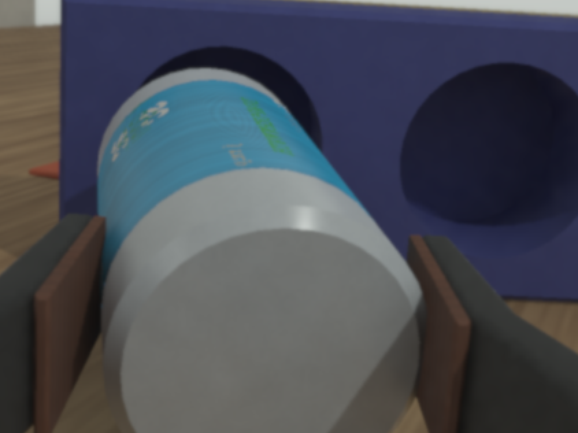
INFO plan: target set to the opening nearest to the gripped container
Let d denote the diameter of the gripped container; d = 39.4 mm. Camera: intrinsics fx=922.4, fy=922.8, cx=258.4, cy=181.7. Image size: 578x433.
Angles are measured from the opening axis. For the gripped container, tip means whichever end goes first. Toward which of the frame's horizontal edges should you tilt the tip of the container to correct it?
Toward the bottom edge

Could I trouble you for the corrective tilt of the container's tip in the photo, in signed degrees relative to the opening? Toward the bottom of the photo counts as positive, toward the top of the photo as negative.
+6°

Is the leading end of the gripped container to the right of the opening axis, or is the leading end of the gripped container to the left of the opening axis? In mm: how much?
Left, 3.7 mm

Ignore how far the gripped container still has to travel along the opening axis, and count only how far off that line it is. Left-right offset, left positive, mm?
3.7 mm

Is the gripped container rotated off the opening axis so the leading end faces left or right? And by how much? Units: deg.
Left, 9 deg

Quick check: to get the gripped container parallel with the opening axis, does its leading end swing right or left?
Right

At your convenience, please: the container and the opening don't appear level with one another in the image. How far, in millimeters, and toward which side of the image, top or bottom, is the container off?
Toward the bottom, 0.6 mm

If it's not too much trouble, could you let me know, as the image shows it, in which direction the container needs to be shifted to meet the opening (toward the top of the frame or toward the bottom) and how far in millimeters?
Toward the top of the frame, 0.6 mm

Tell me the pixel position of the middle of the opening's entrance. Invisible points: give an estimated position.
(221, 148)

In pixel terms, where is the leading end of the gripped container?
(201, 166)

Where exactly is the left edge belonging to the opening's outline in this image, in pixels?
(120, 148)

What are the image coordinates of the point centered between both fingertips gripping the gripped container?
(254, 281)

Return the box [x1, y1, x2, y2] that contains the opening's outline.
[120, 46, 322, 244]

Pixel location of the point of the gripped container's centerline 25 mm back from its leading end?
(218, 213)

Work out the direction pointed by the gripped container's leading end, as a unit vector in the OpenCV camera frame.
[-0.17, -0.33, 0.93]

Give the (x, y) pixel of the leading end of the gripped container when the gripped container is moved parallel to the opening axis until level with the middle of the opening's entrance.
(203, 151)

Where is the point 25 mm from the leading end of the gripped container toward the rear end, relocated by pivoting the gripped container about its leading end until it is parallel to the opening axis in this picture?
(195, 200)
